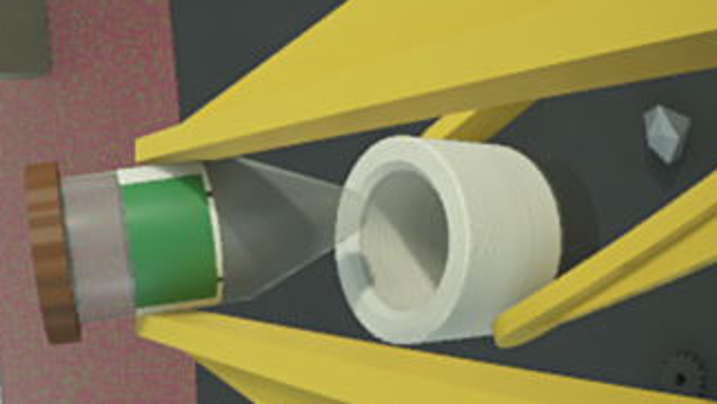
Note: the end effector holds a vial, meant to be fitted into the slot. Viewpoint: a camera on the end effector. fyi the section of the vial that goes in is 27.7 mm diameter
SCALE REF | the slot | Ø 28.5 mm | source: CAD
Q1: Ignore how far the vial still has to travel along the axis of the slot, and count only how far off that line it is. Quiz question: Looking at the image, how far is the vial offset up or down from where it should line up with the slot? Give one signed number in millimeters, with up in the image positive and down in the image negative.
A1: +6.0 mm
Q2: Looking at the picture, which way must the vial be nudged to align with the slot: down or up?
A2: Down
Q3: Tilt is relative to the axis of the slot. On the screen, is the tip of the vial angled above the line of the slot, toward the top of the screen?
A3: Yes
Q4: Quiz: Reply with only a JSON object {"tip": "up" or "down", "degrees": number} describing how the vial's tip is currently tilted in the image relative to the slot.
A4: {"tip": "up", "degrees": 8}
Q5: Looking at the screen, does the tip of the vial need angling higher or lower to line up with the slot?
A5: Lower
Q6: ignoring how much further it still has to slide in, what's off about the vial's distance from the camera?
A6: it's too far
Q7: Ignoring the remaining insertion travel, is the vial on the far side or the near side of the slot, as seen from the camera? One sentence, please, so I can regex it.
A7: It is on the far side.
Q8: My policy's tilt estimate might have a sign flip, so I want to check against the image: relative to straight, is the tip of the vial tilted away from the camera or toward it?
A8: The tip is tilted toward the camera.
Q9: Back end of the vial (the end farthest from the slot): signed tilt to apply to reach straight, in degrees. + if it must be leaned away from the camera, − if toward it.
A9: -19°
